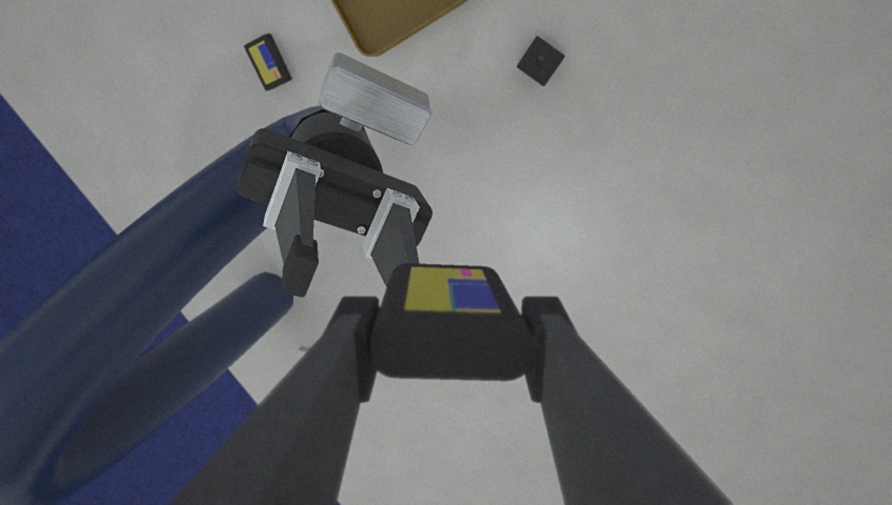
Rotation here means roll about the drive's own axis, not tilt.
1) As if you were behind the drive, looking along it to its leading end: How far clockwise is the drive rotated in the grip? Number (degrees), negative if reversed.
3

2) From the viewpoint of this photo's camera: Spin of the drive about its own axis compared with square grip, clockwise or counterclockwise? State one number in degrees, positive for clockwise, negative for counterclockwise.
3

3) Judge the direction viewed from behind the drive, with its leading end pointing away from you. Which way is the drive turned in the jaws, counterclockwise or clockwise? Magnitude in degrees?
Clockwise, 3°
